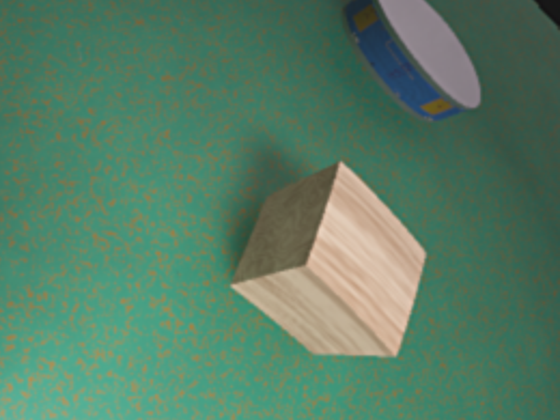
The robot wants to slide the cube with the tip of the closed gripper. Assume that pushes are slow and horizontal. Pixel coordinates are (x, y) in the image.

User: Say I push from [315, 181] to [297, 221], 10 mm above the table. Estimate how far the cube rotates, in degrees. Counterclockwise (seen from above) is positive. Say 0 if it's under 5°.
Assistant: 25

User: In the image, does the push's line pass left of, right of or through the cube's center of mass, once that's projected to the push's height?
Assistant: Left of it

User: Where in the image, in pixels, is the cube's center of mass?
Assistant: [330, 266]

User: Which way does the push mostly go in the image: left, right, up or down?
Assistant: down
